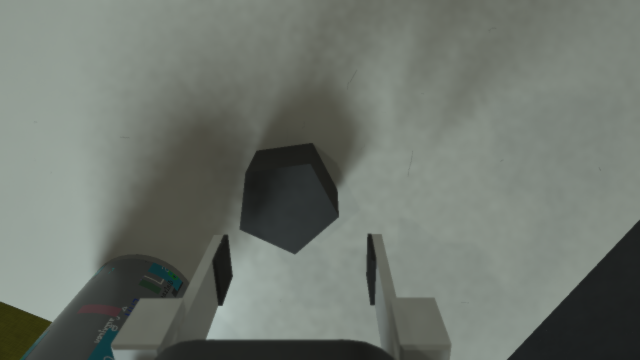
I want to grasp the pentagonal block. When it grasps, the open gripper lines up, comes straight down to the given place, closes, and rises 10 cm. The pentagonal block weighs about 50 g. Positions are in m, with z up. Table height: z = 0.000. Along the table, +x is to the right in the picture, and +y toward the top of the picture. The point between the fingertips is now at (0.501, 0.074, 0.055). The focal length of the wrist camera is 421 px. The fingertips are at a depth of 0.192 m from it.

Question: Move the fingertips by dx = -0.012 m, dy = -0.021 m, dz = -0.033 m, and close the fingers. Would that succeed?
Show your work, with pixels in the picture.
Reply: Open fingertips: (224, 255) and (337, 254)
Their height above the table: 0.022 m
Way in: clear.
The fingers overlap it by 0.011 m from their tips.
They only catch its edge, so the first finger pushes it aside.
Answer: No.
